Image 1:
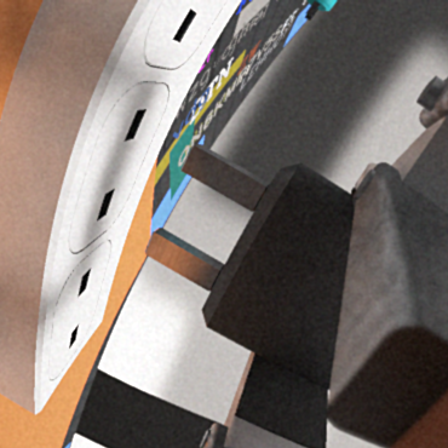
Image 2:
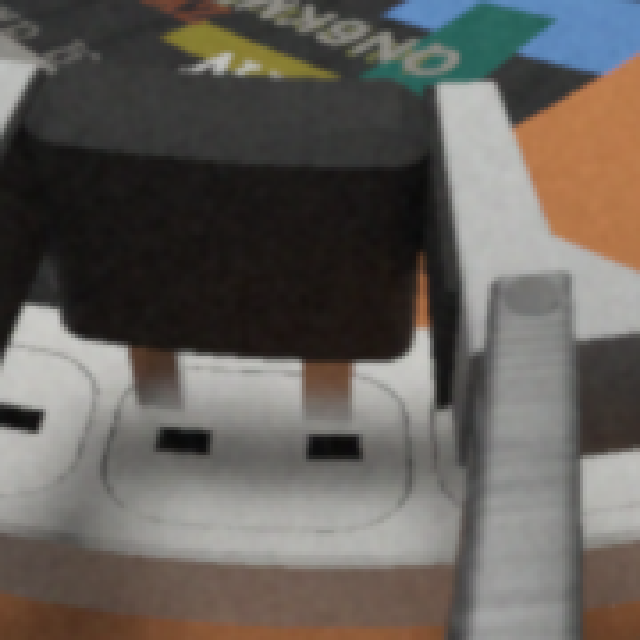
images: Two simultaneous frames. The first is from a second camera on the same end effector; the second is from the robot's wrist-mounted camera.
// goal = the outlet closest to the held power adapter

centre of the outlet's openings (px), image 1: [119, 166]
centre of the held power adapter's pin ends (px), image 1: [168, 199]
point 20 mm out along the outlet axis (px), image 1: [187, 200]
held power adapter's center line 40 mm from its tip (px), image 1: [319, 286]
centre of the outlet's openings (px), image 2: [258, 445]
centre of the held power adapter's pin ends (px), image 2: [244, 407]
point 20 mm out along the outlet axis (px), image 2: [251, 365]
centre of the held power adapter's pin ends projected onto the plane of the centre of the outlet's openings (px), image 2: [251, 473]
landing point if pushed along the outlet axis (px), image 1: [108, 168]
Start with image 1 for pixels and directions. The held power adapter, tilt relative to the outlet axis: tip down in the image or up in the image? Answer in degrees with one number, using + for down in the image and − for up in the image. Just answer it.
-3
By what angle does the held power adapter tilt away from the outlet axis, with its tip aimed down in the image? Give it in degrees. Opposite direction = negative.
-3
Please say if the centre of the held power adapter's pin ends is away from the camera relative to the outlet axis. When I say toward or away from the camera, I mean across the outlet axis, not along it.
no
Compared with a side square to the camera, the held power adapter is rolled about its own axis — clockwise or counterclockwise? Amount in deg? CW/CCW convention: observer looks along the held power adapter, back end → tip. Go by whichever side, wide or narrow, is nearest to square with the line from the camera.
counterclockwise, 22 degrees
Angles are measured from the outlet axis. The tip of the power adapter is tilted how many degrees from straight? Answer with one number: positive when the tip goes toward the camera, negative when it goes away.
-4°
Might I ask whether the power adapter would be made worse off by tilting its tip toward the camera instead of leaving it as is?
No
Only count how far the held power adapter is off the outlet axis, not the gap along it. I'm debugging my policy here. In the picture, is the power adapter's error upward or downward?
Downward
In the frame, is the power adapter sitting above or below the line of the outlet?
Below
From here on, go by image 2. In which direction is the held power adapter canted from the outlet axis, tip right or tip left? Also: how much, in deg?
0 degrees
